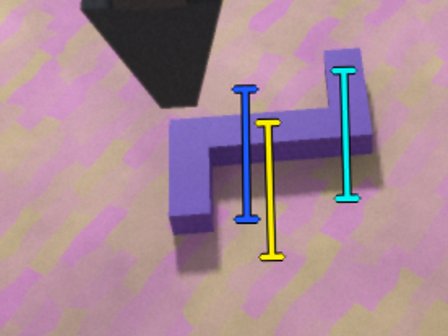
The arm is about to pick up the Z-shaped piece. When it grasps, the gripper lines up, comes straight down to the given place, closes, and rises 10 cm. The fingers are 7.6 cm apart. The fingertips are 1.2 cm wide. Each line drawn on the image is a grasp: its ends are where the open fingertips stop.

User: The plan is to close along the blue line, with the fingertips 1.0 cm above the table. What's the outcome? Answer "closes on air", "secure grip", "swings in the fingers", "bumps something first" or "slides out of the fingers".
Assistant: secure grip
